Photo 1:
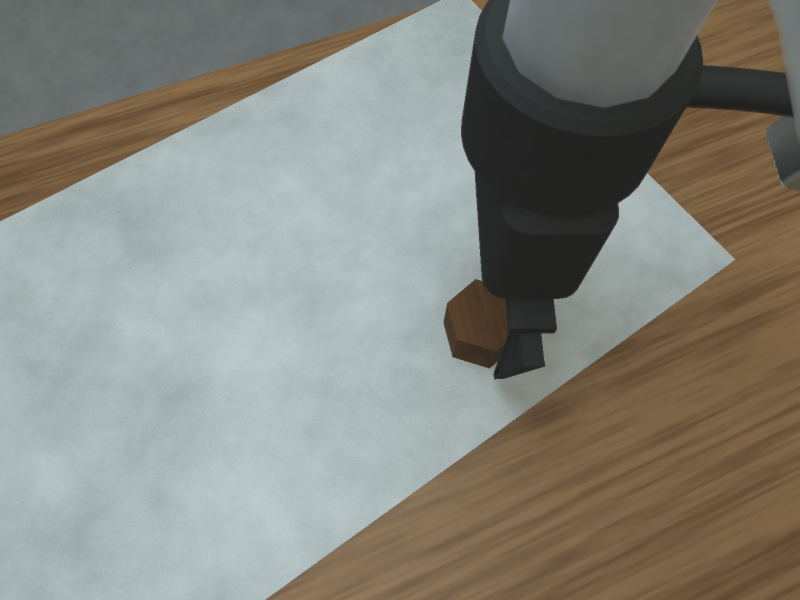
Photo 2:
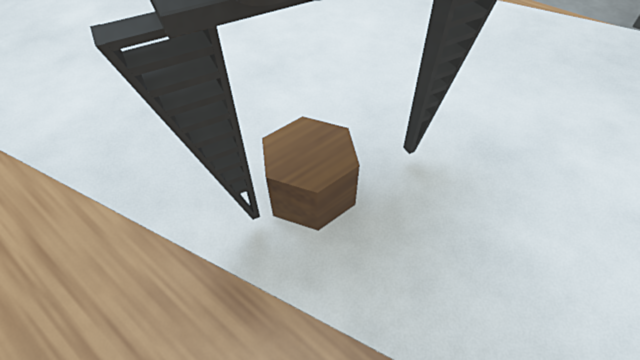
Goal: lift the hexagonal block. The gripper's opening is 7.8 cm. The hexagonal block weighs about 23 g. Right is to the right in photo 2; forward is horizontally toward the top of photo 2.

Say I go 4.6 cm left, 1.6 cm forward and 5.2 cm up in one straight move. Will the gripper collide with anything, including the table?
No
